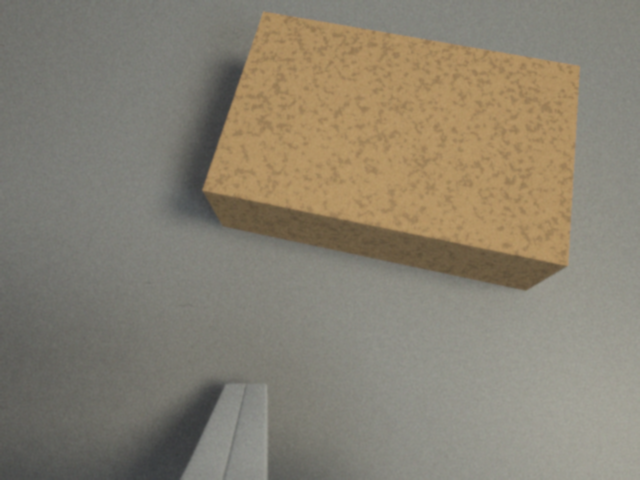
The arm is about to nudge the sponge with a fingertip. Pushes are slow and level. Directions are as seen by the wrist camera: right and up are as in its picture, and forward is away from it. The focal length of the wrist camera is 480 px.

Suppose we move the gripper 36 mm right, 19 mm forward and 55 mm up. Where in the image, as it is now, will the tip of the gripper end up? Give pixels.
(372, 191)

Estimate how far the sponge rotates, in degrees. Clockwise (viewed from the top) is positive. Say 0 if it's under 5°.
0
